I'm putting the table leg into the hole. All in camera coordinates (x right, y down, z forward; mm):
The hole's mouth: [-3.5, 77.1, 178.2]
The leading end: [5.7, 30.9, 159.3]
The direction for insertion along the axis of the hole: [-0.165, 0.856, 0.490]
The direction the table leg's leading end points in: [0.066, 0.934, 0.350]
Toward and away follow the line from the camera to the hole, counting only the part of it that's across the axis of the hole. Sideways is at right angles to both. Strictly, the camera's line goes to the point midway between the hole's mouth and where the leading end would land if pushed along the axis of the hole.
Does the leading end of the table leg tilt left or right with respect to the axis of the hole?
right
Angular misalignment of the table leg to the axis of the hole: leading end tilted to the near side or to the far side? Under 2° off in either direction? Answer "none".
near side
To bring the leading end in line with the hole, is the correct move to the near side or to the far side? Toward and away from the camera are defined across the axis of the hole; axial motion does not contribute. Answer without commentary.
near side
